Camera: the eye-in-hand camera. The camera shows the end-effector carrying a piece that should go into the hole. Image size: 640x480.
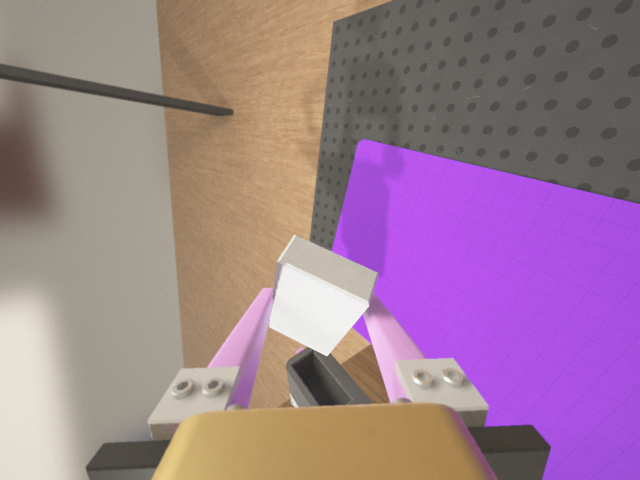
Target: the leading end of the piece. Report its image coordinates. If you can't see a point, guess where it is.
(303, 330)
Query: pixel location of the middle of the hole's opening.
(320, 381)
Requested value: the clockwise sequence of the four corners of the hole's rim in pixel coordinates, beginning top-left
(292, 365), (313, 351), (351, 399), (329, 417)
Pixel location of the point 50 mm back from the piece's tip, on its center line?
(316, 297)
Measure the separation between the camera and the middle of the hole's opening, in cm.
20.3 cm
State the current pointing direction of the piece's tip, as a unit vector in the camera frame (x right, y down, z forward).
[-0.19, 0.60, 0.78]
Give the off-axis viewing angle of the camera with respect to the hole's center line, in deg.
28°
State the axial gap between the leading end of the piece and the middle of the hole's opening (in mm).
34.3 mm
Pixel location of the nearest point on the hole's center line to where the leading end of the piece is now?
(319, 351)
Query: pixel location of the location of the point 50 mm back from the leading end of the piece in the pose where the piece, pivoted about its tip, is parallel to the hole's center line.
(298, 272)
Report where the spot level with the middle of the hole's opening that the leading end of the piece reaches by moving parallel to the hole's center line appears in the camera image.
(305, 360)
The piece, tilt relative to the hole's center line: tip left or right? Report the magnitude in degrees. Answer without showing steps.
Left, 10°
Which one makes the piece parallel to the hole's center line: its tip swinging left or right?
Right
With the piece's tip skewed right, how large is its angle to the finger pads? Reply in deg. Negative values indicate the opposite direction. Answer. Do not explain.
-11
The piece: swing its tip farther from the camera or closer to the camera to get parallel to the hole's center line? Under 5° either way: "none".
Closer
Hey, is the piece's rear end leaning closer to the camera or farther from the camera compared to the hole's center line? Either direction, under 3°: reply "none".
Closer
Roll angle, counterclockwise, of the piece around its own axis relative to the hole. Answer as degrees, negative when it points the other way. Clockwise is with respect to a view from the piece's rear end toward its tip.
32
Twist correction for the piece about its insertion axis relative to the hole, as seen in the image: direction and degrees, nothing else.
clockwise 32°
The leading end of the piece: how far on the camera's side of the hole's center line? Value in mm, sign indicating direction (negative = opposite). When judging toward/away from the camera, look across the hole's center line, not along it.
-16.5
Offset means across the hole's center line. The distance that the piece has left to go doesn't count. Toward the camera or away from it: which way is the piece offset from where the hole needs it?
Away
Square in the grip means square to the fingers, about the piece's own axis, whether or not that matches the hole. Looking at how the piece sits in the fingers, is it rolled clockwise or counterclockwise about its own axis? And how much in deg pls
Clockwise, 25°
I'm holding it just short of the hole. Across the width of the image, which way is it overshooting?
To the left.
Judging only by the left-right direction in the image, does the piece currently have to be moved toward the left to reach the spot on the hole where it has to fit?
No
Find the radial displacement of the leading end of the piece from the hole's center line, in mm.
19.2 mm
